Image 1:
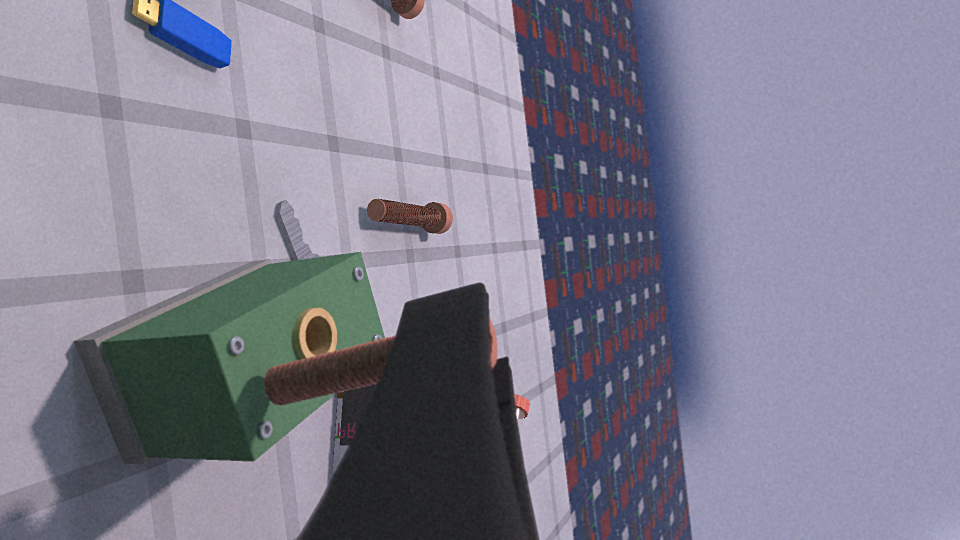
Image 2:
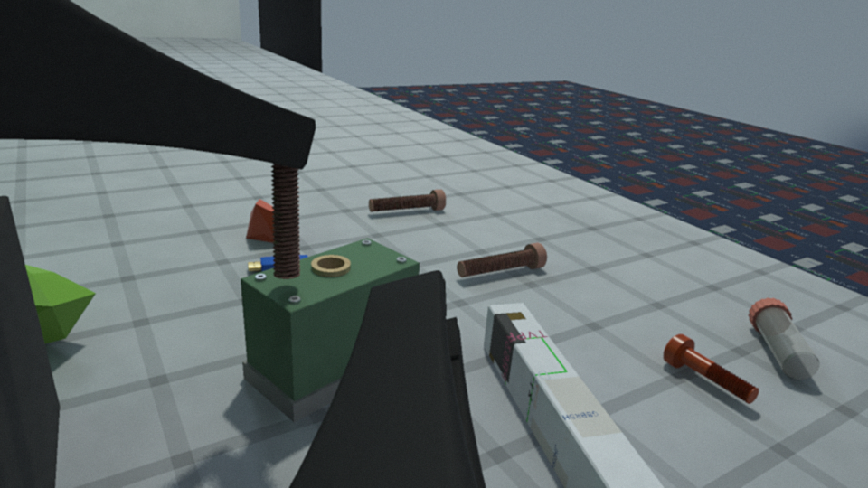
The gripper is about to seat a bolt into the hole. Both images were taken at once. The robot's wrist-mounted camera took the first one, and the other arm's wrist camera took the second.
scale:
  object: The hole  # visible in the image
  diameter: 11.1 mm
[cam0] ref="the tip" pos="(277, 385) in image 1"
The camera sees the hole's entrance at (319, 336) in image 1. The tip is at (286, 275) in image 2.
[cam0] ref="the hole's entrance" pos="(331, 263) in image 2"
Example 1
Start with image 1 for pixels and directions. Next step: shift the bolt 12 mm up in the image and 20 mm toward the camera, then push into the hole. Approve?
Not yet. That move goes the wrong way. Swing the bolt's rear end 9° down in the image and 3° toward the camera, pivoting on its tip. Move the bolt 12 mm up in the image and 20 mm away from the camera. Then slide it straight in.
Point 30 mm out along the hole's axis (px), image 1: (411, 329)
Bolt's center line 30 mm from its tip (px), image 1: (380, 361)
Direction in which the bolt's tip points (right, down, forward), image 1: [-0.90, 0.25, 0.37]
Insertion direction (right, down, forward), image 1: [-0.89, 0.10, 0.44]
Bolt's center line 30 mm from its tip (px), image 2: (285, 195)
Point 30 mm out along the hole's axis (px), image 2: (330, 192)
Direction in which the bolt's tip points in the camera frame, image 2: [-0.05, 0.97, 0.25]
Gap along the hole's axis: 3 mm
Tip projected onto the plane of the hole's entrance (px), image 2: (287, 283)
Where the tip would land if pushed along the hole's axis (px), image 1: (267, 386)
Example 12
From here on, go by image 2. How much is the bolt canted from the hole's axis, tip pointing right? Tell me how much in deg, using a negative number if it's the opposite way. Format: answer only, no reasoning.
-1
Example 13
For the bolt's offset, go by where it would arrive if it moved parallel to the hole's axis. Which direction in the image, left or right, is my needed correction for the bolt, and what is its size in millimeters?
Right, 17 mm
